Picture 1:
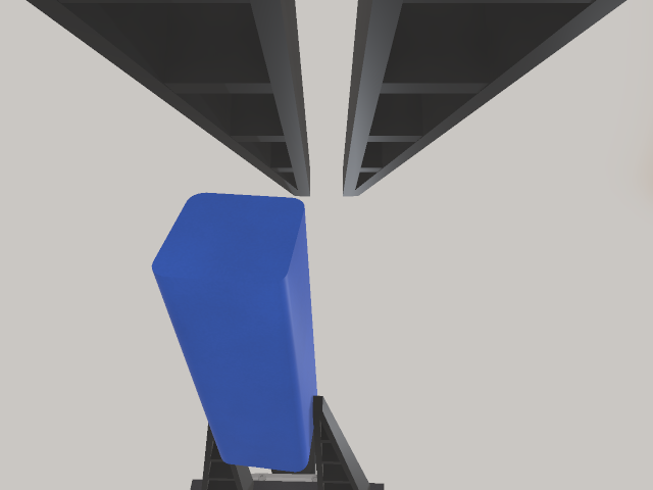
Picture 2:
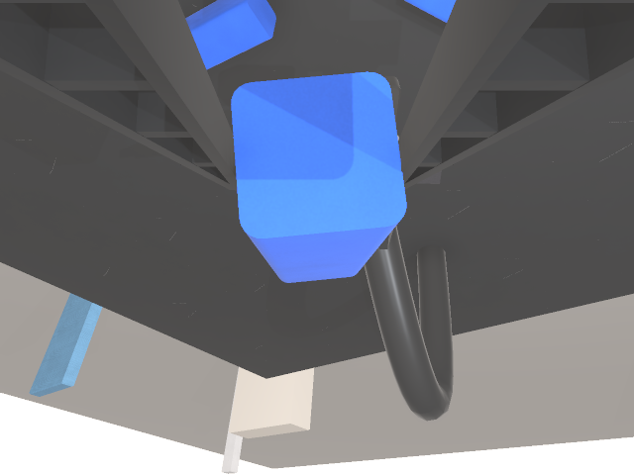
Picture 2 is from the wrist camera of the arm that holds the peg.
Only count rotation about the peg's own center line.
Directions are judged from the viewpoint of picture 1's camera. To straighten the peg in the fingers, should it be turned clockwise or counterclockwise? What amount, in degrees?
6° counterclockwise

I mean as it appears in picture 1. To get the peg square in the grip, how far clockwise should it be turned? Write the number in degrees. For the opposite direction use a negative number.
-6

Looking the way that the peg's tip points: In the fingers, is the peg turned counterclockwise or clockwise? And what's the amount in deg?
6° counterclockwise

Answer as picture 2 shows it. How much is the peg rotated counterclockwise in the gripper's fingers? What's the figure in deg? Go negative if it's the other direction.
6
